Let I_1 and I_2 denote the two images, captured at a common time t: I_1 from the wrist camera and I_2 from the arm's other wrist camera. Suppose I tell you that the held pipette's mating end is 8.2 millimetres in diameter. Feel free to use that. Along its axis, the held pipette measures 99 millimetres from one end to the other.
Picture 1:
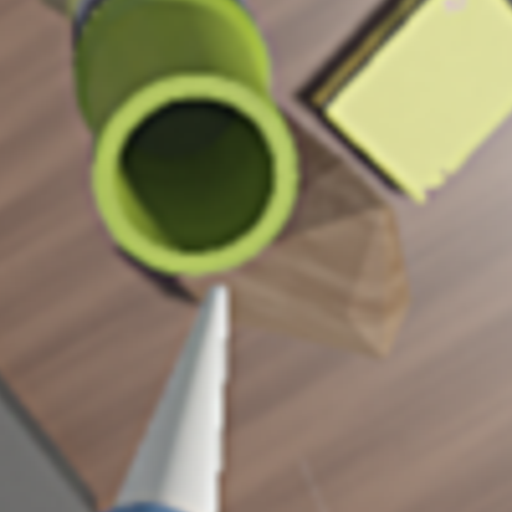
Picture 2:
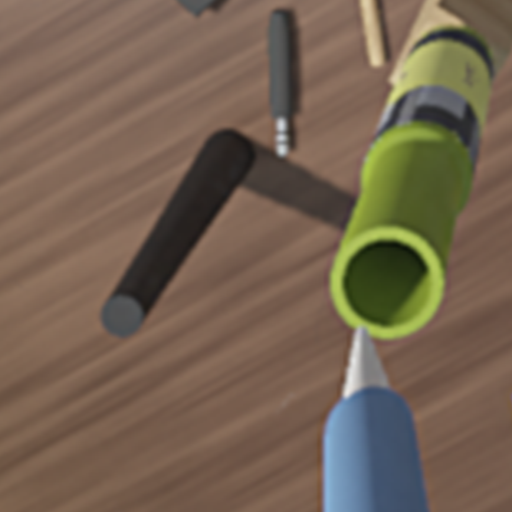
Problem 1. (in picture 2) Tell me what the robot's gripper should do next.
Tilt the held pipette's tail end 7 degrees left and 13 degrees farther from the camera, pivoting on its tip. Move the held pipette 3.9 mm farther from the camera. Then push it straight in.

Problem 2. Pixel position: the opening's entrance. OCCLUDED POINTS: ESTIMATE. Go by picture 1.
[195, 176]

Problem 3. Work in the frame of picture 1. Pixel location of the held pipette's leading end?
[217, 294]

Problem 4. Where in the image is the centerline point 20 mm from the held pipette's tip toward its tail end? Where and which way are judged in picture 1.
[189, 409]

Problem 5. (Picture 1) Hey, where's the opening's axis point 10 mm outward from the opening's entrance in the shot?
[202, 202]

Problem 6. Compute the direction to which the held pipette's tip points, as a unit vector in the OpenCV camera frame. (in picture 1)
[0.12, -0.52, 0.84]

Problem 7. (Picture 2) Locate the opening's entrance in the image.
[386, 282]

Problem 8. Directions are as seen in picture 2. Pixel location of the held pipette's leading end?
[362, 331]

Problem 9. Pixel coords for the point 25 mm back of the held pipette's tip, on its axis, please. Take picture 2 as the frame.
[366, 386]

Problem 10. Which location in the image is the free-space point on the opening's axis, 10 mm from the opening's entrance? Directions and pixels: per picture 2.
[378, 310]

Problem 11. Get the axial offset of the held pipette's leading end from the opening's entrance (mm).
25.5

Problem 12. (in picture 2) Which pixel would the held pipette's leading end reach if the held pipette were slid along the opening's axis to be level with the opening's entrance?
[384, 259]

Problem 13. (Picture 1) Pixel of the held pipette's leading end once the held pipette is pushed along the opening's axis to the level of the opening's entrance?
[199, 217]
